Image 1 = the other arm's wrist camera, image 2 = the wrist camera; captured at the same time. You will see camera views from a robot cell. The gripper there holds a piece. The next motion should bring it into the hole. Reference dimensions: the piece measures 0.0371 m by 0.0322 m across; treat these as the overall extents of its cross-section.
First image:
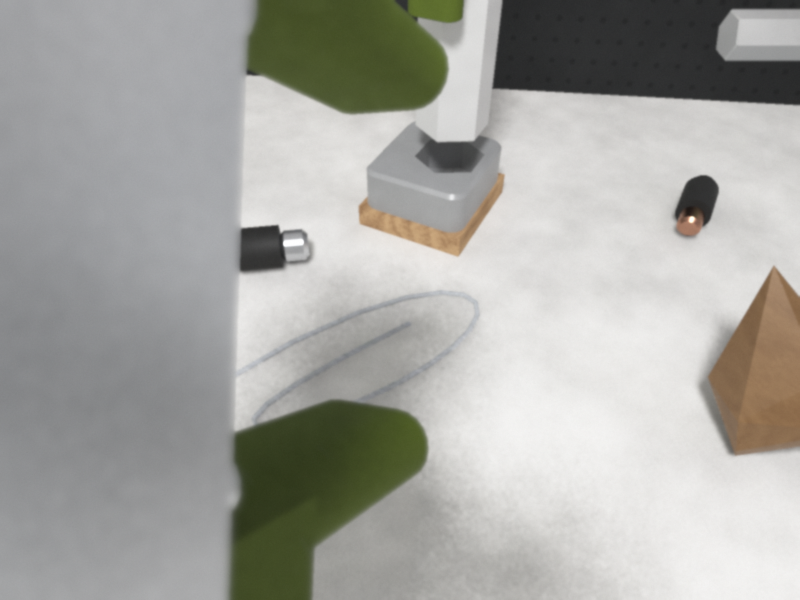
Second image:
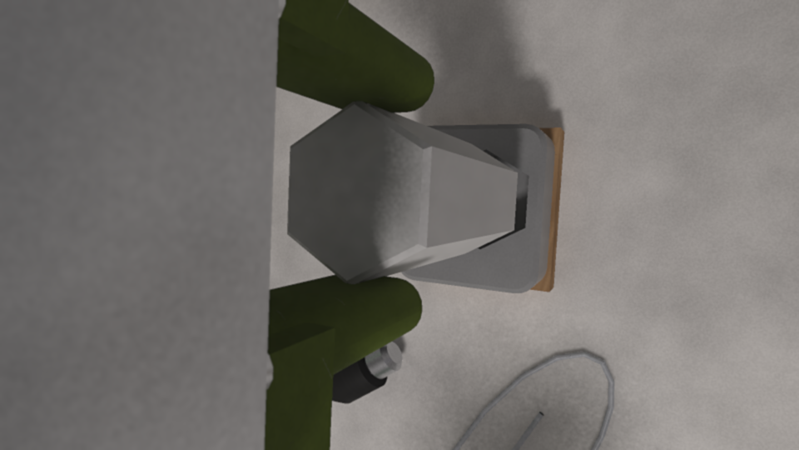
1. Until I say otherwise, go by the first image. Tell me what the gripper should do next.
It's lined up and straight, so push it straight in.
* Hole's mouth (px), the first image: [449, 155]
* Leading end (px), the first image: [451, 126]
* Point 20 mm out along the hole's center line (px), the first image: [452, 121]
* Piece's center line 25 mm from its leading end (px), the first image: [454, 79]
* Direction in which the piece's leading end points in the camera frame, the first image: [0.00, 0.70, 0.71]
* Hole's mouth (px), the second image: [483, 199]
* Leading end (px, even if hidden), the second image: [469, 199]
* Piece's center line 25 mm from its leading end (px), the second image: [443, 197]
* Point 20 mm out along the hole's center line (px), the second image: [466, 198]
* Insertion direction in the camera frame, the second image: [0.43, -0.03, 0.90]
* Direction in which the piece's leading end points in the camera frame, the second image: [0.43, -0.03, 0.90]
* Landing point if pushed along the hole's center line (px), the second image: [483, 199]
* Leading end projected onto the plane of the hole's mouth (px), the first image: [449, 155]
